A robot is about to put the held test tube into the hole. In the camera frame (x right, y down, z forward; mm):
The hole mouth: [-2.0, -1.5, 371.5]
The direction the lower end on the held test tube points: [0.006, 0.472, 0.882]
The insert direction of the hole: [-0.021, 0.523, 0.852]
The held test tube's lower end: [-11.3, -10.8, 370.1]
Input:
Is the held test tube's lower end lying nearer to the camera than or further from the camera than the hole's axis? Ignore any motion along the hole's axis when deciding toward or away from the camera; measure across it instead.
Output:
Further
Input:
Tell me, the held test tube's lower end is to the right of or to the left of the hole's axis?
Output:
Left
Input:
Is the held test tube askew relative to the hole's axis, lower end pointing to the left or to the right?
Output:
Right
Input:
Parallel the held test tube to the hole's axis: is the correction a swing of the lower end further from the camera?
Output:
No
